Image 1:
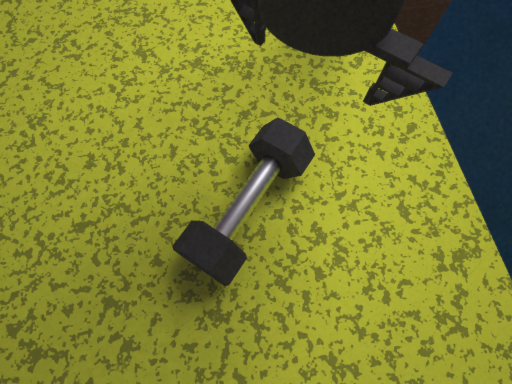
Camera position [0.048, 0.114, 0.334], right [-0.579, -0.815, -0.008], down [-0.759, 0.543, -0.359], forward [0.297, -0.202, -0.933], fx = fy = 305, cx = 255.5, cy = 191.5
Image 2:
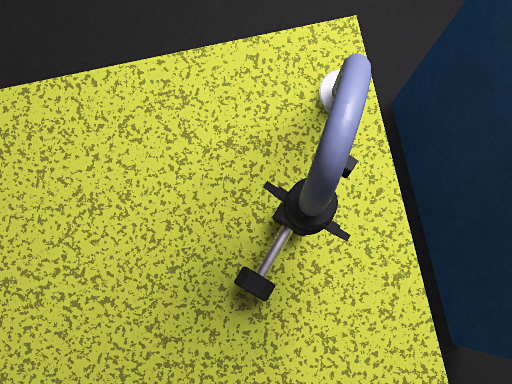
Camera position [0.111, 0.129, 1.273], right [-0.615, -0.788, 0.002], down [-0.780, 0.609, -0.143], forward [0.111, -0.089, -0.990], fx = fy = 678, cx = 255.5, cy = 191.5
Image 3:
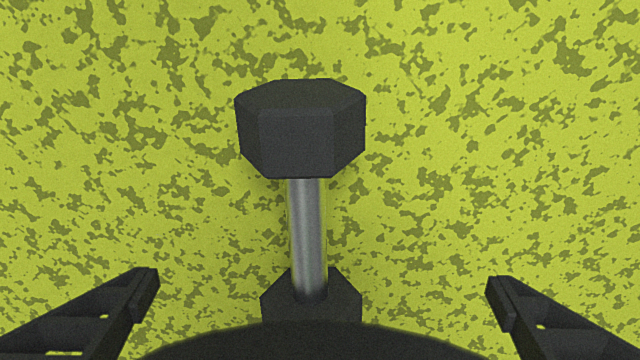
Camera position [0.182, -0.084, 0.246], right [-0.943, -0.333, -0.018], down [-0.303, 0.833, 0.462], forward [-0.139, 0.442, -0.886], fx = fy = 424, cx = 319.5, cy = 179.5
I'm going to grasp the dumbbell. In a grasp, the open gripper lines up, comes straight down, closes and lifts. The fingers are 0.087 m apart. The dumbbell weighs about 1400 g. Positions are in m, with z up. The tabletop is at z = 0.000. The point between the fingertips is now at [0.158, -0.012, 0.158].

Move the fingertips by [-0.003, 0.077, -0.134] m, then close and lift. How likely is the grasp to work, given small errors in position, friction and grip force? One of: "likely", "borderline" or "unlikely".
likely
